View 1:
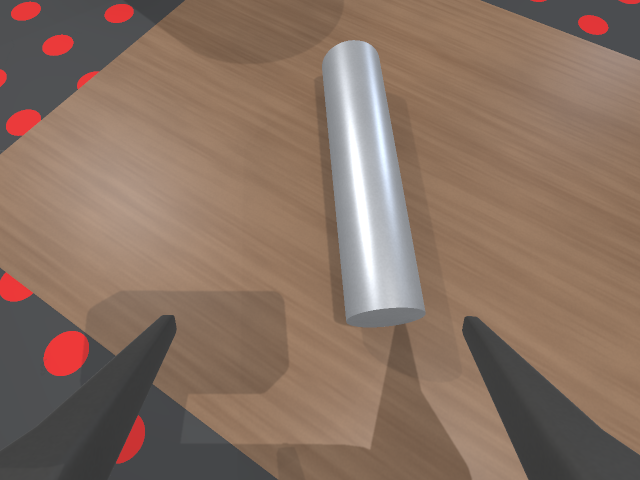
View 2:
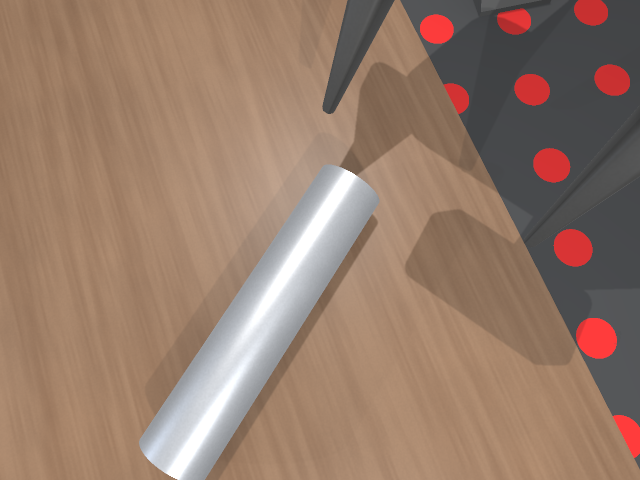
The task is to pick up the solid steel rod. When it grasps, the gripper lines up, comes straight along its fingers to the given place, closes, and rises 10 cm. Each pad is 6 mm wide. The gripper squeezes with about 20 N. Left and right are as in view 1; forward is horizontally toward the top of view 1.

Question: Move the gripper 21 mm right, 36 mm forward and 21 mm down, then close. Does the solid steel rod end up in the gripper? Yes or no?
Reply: No

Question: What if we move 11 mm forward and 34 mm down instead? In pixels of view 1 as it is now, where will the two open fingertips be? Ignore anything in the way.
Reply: [212, 314] and [426, 315]

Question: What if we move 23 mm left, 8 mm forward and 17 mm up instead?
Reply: [55, 271] and [382, 273]

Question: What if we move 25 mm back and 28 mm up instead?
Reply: [99, 432] and [539, 434]

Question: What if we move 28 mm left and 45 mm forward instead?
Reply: [106, 176] and [349, 177]

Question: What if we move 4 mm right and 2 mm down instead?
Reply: [194, 324] and [476, 325]

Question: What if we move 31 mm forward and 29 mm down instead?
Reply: [215, 256] and [423, 257]

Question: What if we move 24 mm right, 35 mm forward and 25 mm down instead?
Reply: [280, 240] and [490, 241]
